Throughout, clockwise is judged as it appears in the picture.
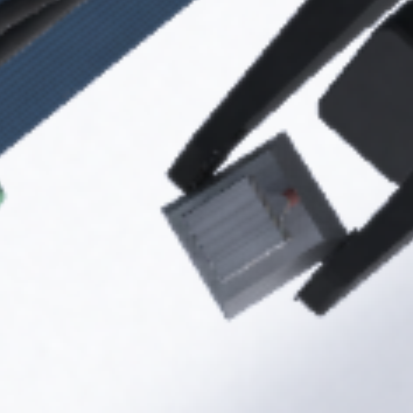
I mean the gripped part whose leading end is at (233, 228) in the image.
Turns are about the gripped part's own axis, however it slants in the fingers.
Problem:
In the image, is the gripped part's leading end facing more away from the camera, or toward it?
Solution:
Toward
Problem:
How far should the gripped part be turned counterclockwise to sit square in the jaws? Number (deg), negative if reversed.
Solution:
16
